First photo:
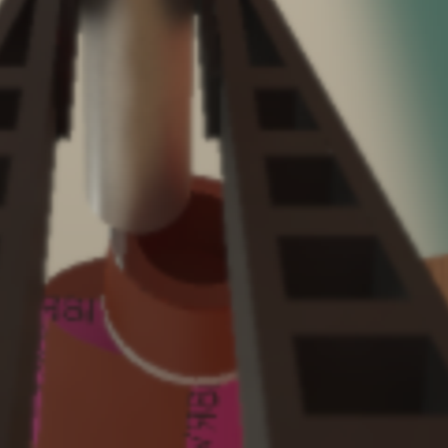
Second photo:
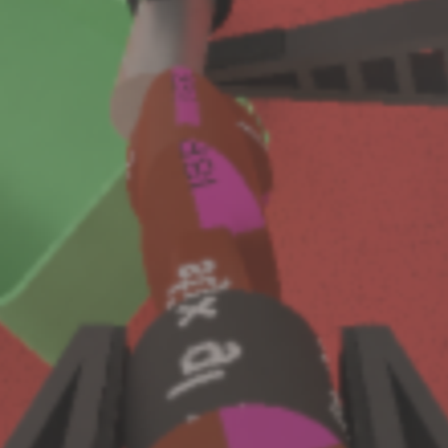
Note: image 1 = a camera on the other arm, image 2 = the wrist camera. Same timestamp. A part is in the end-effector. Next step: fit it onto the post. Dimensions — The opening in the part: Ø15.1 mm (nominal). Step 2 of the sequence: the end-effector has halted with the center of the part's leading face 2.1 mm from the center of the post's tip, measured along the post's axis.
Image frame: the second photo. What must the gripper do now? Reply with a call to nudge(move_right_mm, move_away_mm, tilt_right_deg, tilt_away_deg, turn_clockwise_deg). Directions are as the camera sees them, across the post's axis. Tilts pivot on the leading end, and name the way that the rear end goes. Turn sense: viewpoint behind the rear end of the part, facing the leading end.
nudge(-8.0, -4.5, -7, 8, 0)
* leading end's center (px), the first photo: (195, 235)
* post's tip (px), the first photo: (137, 183)
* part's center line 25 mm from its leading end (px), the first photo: (178, 406)
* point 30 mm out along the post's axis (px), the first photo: (137, 348)
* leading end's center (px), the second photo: (196, 152)
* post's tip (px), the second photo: (152, 111)
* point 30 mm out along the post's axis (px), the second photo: (125, 228)
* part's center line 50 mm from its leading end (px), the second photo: (221, 346)
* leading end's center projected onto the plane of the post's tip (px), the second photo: (197, 145)
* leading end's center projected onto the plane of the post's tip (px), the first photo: (196, 222)
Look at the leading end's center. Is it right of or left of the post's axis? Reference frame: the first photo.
right
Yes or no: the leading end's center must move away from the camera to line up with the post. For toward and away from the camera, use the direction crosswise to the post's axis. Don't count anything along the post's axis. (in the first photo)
yes
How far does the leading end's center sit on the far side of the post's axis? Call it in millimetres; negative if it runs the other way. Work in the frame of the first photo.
-5
